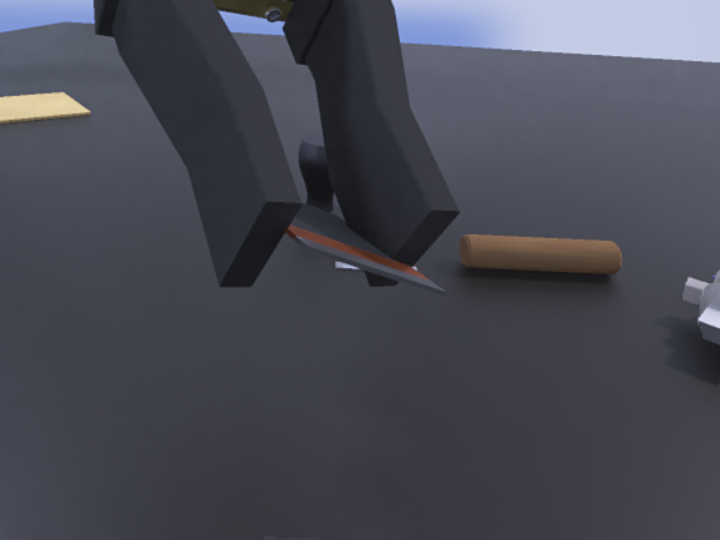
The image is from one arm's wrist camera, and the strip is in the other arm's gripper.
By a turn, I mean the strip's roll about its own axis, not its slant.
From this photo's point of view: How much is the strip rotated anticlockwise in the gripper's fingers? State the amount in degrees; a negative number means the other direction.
-15
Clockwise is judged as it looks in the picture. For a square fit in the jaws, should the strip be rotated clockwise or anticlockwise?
Anticlockwise
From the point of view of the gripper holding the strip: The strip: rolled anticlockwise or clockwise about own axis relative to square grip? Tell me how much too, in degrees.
15° anticlockwise
